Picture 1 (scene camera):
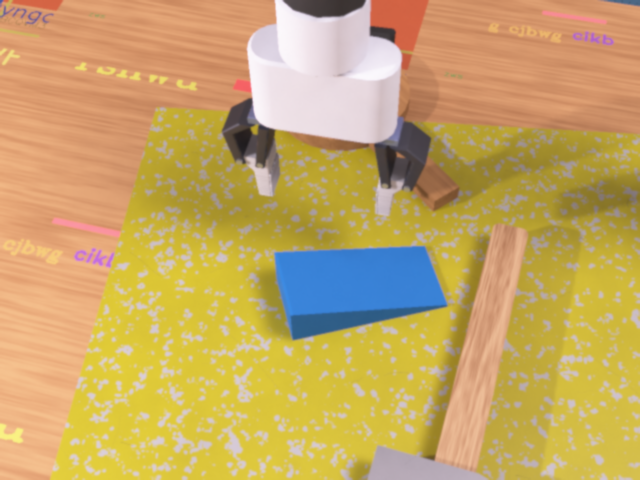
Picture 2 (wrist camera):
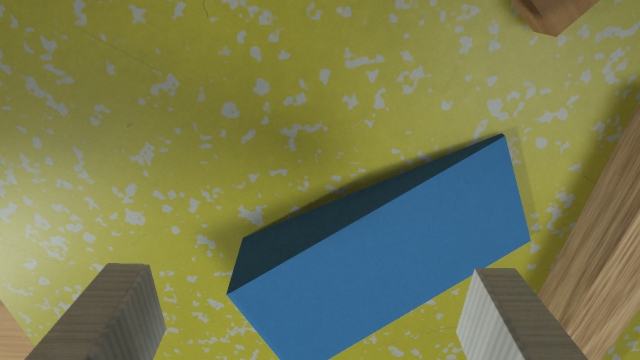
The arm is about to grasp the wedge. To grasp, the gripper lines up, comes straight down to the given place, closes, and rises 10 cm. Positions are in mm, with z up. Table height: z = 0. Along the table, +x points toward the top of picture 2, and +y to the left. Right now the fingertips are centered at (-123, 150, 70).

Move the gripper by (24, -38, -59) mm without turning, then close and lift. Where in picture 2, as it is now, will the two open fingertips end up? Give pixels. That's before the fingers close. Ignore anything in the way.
(313, 124) and (522, 128)

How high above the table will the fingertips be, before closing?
11 mm

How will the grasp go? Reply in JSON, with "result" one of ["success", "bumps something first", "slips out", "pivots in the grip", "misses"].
{"result": "misses"}

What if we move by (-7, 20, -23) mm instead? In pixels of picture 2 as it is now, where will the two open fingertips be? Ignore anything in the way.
(127, 258) and (371, 261)

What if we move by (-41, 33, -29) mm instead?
(122, 318) and (326, 320)
